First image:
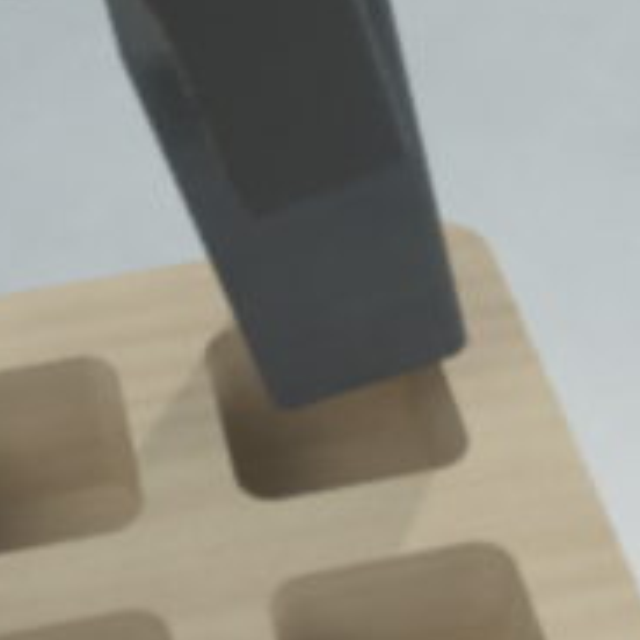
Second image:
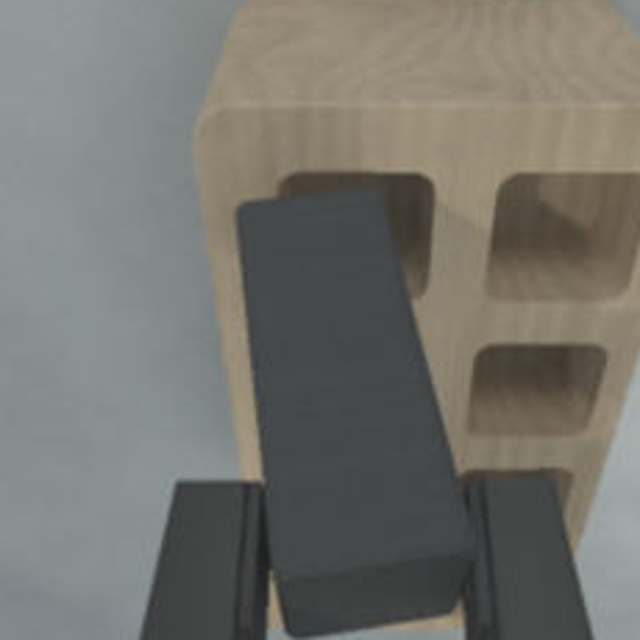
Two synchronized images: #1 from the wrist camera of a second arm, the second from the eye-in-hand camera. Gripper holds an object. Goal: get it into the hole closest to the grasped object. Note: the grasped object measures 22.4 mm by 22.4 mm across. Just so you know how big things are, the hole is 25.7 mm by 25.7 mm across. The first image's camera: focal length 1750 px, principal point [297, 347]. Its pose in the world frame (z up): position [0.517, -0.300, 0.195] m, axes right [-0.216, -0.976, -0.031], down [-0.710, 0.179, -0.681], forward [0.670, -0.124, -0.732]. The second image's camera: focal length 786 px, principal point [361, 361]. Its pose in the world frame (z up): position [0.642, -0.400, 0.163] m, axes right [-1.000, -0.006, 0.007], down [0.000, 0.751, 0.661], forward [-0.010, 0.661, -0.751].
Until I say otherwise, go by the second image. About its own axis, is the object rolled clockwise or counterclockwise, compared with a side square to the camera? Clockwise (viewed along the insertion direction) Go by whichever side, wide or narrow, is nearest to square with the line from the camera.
clockwise
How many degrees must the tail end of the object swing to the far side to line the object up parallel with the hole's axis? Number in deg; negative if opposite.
-12
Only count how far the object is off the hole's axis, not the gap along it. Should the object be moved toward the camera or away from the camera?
away from the camera
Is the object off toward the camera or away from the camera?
toward the camera
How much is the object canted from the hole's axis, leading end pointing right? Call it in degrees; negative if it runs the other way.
-10
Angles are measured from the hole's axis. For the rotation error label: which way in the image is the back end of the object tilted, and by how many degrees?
Right, 10°
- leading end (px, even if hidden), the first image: [347, 305]
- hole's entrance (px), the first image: [333, 395]
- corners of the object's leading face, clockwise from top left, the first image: [237, 262], [410, 204], [464, 350], [282, 411]
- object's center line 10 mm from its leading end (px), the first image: [331, 255]
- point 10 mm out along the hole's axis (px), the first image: [331, 333]
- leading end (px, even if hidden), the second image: [311, 244]
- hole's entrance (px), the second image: [356, 241]
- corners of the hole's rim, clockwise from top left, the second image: [274, 171], [437, 171], [427, 302], [284, 302]
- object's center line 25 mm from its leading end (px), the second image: [334, 369]
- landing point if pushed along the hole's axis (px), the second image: [312, 223]
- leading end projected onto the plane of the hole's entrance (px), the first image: [348, 344]
